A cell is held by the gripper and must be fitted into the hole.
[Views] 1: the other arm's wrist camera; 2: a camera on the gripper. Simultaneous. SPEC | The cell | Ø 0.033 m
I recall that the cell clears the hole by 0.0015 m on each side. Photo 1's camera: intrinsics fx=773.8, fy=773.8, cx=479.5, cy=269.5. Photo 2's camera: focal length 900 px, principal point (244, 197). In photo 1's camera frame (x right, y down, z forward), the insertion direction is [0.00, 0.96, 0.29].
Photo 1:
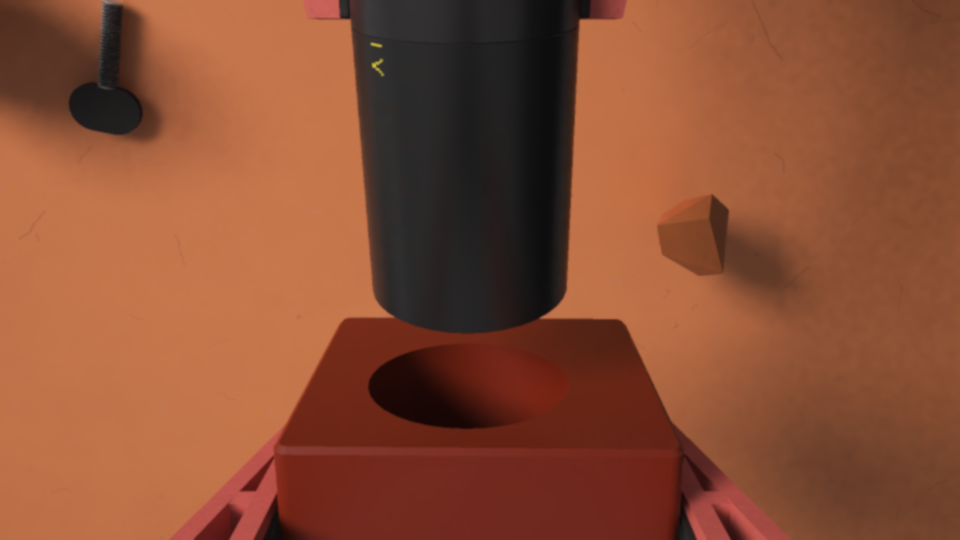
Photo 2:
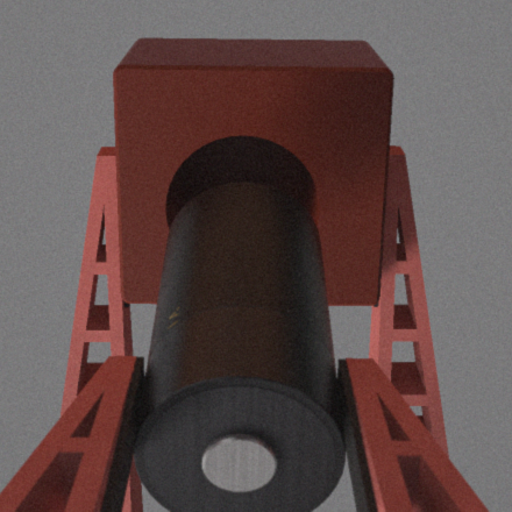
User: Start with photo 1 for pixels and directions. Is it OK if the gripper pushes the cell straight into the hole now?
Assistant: No. Tilt the cell's rear end 11° away from the camera, pivoting on its tip. Move the cell 2.2 mm away from the camera. Then slide it straight in.
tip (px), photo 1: (469, 284)
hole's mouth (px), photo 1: (468, 380)
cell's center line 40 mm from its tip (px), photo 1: (465, 44)
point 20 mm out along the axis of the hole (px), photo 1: (468, 274)
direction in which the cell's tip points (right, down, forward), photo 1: [0.01, 0.89, 0.46]
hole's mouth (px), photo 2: (242, 210)
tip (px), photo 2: (243, 249)
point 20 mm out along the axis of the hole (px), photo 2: (242, 241)
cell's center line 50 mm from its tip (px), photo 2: (240, 410)
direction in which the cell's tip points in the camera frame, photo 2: [0.01, -0.49, 0.87]
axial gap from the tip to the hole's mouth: 19.0 mm
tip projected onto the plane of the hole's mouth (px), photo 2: (244, 218)
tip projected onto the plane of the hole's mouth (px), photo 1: (470, 386)

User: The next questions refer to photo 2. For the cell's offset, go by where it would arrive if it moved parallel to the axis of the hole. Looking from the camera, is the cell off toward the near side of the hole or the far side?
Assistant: Far side

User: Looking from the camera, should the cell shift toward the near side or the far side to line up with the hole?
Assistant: Near side
